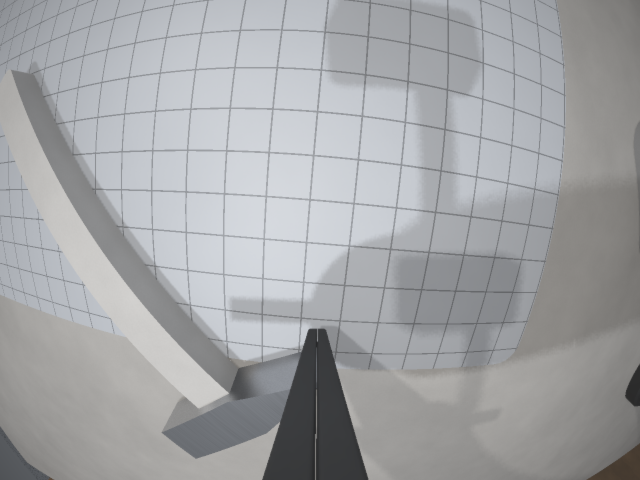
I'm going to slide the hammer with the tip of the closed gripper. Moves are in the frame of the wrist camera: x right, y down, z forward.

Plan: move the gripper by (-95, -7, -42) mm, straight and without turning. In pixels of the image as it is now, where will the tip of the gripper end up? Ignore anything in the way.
(85, 329)

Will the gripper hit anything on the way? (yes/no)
no

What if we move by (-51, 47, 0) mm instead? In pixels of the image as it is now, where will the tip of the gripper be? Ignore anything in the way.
(220, 410)

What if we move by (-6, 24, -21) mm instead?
(303, 400)

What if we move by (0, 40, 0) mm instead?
(317, 405)
